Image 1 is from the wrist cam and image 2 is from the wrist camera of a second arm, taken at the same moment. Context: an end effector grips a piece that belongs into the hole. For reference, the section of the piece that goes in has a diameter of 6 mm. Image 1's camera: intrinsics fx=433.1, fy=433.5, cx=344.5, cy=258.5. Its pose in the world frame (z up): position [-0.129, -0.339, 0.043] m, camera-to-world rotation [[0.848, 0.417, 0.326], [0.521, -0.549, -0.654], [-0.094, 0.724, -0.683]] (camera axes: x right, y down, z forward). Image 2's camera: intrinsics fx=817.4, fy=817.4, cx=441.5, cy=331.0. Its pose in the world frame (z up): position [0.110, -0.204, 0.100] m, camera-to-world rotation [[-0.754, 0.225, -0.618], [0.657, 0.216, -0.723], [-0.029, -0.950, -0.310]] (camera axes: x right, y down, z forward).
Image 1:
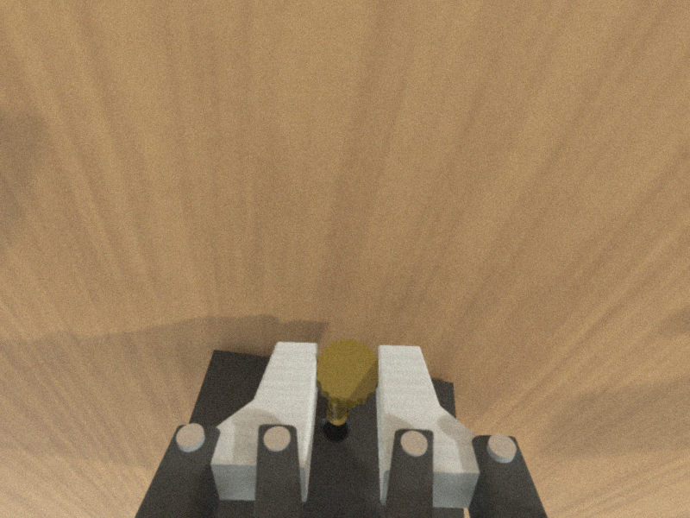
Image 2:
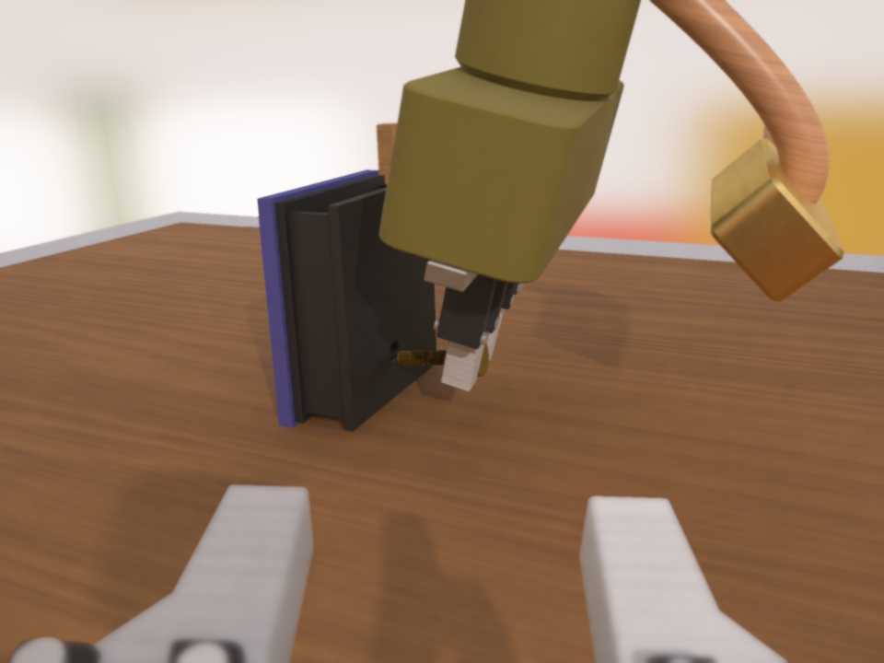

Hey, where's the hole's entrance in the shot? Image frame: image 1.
[335, 427]
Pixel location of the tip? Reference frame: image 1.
[337, 414]
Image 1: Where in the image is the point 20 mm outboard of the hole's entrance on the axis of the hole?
[342, 395]
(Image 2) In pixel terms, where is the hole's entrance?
[394, 351]
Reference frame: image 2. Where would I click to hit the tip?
[400, 358]
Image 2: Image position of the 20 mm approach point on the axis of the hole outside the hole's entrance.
[441, 357]
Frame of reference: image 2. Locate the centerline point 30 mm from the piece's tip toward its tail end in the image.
[471, 357]
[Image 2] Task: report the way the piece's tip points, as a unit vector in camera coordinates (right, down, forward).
[-0.91, 0.02, 0.42]
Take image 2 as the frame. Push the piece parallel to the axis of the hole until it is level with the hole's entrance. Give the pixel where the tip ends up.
[394, 357]
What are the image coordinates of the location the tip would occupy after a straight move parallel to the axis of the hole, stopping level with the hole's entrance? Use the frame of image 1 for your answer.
[336, 418]
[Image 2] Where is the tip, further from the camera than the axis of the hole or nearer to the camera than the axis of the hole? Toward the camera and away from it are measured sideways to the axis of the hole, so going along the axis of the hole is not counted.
further
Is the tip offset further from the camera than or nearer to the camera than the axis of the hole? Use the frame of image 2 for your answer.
further
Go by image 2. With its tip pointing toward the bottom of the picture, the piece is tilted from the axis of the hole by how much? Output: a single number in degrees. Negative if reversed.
7
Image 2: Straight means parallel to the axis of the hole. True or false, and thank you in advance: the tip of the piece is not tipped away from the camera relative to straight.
False
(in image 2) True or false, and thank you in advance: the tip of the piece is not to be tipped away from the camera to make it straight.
True
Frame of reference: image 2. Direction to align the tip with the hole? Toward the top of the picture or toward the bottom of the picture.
up
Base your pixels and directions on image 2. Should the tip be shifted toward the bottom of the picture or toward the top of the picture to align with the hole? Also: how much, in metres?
up, 0.002 m
